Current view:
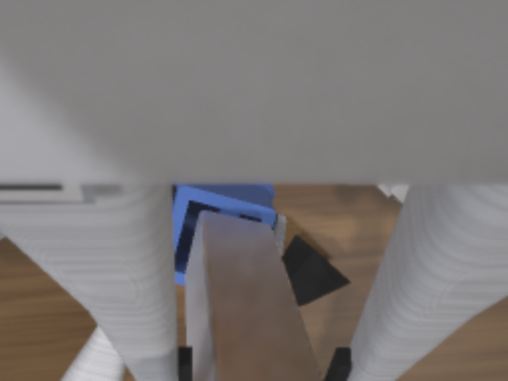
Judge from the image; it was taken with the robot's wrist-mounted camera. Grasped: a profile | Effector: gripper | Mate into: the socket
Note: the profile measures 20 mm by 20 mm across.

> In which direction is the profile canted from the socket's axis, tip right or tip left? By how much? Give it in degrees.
left, 1°
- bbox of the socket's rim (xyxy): [170, 199, 262, 288]
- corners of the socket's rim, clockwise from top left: (189, 199), (262, 219), (240, 288), (170, 270)
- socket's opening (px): (215, 245)
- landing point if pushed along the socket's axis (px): (227, 247)
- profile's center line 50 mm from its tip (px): (240, 331)
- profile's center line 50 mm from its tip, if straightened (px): (235, 331)
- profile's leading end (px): (227, 252)
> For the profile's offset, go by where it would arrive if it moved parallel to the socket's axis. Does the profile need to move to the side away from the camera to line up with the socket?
No
